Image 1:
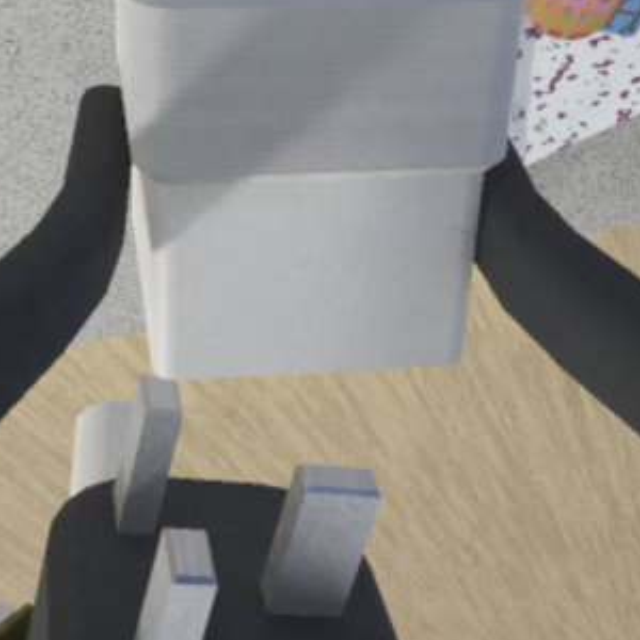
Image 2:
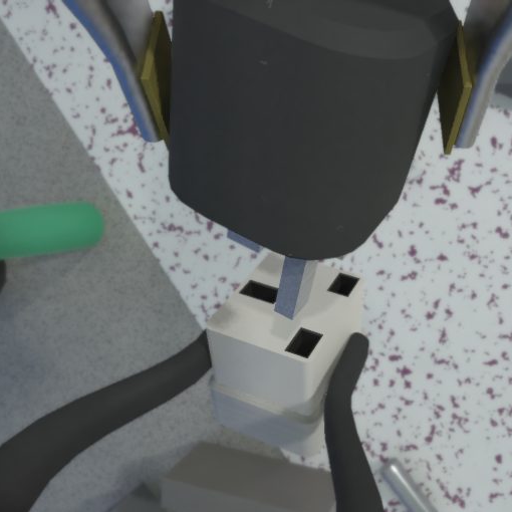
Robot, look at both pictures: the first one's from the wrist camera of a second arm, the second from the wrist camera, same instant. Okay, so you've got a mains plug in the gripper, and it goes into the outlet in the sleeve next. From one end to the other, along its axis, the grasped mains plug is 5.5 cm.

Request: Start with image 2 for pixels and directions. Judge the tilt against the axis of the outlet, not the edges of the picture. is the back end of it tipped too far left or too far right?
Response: right

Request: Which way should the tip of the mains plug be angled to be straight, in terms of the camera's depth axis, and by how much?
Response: Toward the camera, 4°

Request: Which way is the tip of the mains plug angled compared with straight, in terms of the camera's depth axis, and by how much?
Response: Away from the camera, 4°

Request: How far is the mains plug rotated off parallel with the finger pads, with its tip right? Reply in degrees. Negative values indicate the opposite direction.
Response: -11

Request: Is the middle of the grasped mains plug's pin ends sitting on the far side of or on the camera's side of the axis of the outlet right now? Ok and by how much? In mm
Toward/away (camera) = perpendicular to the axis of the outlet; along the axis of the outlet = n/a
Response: 7 mm to the camera's side

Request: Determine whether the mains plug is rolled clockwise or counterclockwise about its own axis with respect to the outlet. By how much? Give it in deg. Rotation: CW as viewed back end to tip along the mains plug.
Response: 2° clockwise

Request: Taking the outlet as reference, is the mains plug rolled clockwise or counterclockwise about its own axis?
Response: clockwise
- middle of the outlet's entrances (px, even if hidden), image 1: [278, 276]
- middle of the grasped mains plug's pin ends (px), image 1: [268, 471]
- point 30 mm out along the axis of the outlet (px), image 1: [268, 518]
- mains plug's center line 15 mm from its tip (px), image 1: [235, 584]
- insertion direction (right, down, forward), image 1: [0.00, -0.93, -0.36]
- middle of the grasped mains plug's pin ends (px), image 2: [277, 257]
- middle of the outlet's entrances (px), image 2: [289, 300]
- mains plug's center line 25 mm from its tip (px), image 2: [297, 155]
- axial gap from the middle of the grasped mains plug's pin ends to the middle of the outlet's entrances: 18 mm
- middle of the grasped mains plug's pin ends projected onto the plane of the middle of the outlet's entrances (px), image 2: [281, 320]
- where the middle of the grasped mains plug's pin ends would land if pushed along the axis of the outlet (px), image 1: [275, 314]
